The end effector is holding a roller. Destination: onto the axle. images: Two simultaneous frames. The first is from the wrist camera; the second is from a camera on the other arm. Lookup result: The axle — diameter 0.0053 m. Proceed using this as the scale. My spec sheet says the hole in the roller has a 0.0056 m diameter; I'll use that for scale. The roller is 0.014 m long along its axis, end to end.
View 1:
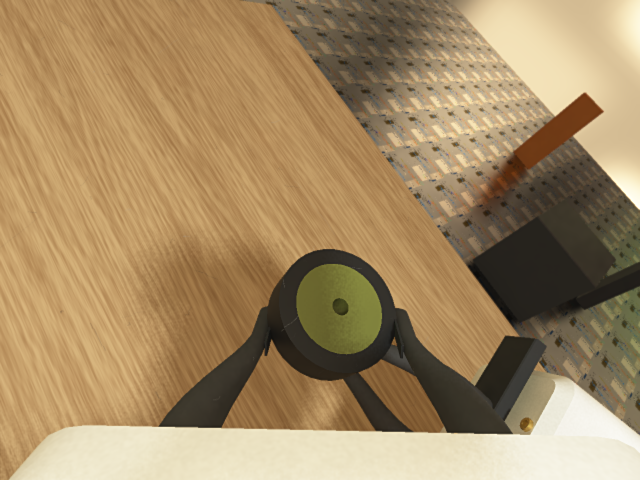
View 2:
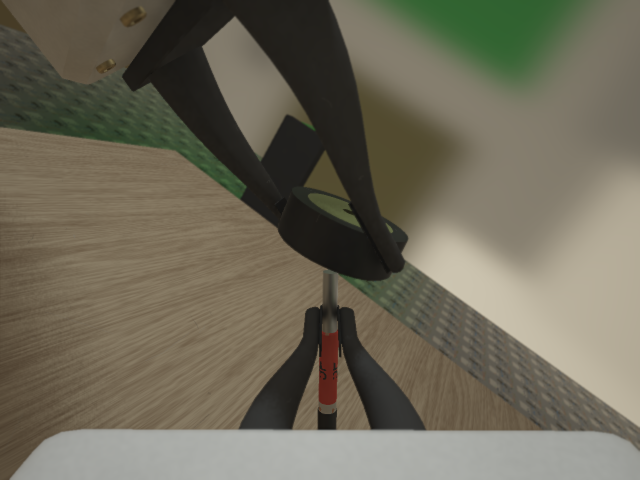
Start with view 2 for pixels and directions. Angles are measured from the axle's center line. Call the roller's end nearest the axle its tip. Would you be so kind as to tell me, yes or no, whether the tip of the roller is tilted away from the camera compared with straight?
Yes
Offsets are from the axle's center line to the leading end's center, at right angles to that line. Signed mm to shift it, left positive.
0.9 mm
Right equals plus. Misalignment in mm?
0.9 mm
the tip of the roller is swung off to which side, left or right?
left
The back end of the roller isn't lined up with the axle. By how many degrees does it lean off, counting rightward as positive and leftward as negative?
+21°
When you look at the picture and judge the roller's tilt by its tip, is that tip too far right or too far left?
The tip is too far left.
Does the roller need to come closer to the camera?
No.
